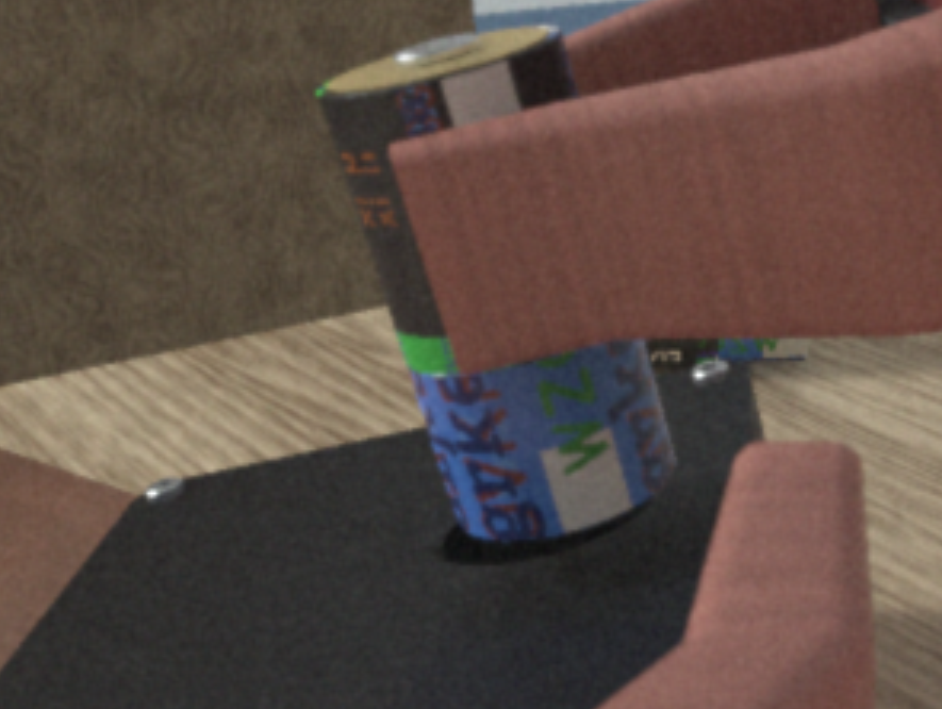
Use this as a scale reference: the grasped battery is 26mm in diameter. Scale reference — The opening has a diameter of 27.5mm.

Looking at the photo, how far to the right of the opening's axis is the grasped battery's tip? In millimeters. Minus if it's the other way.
3.2
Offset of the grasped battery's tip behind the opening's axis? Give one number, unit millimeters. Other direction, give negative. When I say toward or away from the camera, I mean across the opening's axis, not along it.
-15.4
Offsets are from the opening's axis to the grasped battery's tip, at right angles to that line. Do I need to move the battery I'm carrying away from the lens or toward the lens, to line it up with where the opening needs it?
I need to move it away from the lens.
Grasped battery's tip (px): [567, 489]
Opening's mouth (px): [544, 504]
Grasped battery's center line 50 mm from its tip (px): [438, 57]
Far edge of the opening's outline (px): [533, 467]
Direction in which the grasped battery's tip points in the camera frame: [0.21, 0.88, 0.43]
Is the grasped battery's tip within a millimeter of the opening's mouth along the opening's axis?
No
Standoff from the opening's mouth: 7.2 mm
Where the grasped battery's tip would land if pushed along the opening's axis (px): [583, 544]
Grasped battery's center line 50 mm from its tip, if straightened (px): [438, 57]
